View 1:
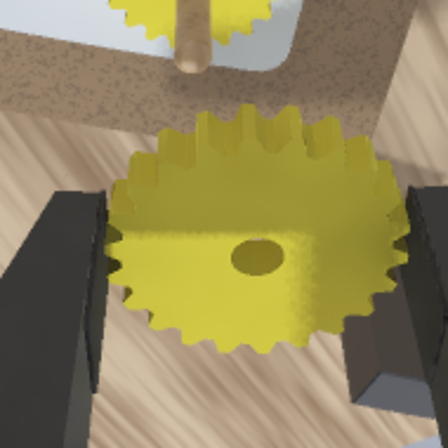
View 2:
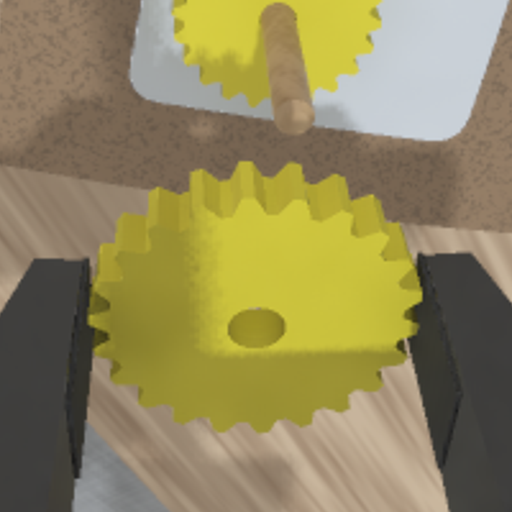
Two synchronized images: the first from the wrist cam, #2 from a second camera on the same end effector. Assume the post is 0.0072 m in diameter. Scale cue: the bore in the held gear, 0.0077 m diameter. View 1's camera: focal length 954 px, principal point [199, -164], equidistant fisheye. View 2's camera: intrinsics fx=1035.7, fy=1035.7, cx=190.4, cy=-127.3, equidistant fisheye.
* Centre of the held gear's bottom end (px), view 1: [255, 221]
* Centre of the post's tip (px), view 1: [192, 61]
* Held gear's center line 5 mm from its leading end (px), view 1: [256, 244]
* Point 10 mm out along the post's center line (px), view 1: [192, 91]
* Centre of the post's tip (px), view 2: [295, 121]
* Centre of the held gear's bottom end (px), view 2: [253, 289]
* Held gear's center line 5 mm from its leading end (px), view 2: [255, 314]
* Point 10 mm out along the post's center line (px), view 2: [300, 154]
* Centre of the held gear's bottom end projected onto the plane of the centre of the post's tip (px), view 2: [240, 119]
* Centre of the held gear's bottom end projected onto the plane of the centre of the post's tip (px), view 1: [243, 64]
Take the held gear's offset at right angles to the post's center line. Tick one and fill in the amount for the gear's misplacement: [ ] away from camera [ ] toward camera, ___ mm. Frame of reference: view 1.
Away from camera, 1.0 mm
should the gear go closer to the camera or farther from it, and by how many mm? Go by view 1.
closer to the camera, 1.0 mm
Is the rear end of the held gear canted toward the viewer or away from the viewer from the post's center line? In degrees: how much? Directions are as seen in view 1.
0 deg
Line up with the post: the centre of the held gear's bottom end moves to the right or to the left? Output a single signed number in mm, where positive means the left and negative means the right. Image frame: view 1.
9.5
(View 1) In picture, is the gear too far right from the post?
Yes
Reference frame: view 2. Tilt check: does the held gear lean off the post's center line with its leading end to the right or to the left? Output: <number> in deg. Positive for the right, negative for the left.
0
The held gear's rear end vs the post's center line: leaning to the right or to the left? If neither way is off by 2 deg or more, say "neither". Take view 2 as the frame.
neither
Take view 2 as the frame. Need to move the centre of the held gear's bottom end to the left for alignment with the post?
No
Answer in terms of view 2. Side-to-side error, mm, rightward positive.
-9.3 mm
